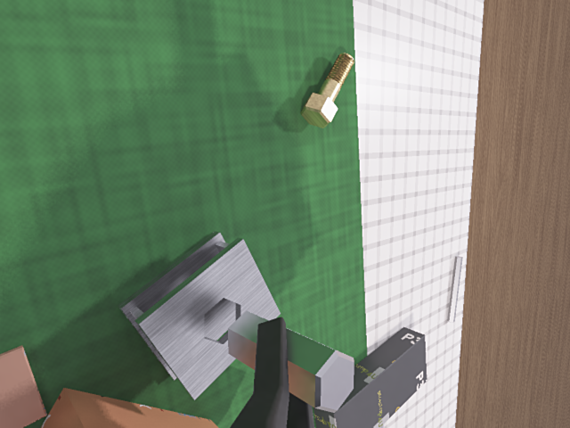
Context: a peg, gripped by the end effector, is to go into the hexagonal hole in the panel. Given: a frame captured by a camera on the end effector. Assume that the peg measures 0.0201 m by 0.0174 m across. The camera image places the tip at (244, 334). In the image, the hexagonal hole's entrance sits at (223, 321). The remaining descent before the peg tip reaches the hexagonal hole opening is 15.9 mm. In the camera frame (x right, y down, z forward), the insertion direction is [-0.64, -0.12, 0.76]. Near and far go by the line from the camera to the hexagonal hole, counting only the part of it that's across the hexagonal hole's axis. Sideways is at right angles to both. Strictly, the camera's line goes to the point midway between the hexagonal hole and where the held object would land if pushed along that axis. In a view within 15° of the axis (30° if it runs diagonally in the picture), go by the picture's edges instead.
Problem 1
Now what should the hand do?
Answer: It's lined up and straight, so push it straight in.
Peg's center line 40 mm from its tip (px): (317, 372)
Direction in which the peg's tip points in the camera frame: [-0.64, -0.08, 0.76]
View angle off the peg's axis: 41°
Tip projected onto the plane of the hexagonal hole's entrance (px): (223, 321)
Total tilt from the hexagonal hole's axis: 3°
